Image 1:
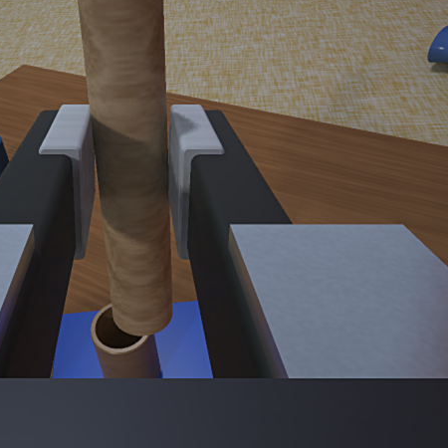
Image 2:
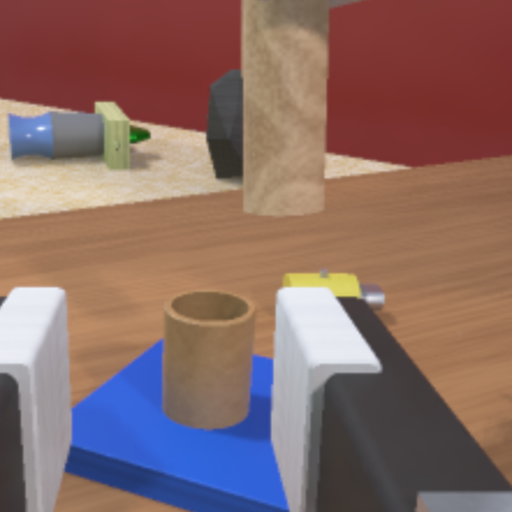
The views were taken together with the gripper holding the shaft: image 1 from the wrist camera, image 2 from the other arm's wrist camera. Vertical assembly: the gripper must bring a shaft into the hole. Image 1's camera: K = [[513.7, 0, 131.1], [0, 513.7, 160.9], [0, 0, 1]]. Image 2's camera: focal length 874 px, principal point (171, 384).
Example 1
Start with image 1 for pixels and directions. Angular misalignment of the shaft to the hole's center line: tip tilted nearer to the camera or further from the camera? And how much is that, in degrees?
5 degrees nearer
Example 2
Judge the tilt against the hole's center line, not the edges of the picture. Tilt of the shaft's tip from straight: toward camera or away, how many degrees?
Toward, 5°
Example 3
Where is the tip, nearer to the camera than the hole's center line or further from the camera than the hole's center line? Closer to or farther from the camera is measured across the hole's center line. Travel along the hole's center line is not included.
Nearer
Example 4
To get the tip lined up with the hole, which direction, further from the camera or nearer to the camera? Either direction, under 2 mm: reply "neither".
Further
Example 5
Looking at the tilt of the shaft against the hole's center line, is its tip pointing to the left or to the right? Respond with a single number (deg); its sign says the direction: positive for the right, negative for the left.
-5
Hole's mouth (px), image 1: (120, 325)
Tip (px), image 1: (142, 311)
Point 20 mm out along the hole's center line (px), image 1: (112, 289)
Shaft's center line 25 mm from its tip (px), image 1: (138, 249)
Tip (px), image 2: (283, 209)
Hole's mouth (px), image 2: (210, 305)
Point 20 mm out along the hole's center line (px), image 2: (213, 226)
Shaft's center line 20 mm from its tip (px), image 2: (284, 120)
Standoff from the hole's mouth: 23.6 mm
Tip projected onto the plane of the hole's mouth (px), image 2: (275, 302)
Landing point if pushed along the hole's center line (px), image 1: (151, 355)
